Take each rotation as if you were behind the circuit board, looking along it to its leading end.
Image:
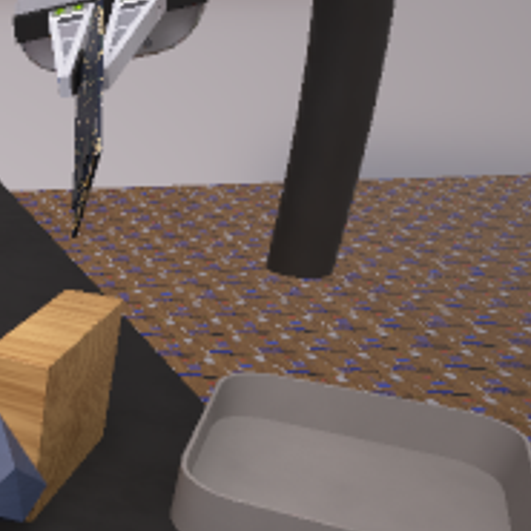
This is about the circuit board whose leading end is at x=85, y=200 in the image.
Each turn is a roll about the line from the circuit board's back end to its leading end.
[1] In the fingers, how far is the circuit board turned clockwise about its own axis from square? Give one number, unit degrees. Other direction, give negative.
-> -16

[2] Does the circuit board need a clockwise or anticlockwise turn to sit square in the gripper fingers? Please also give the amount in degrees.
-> 16 degrees clockwise
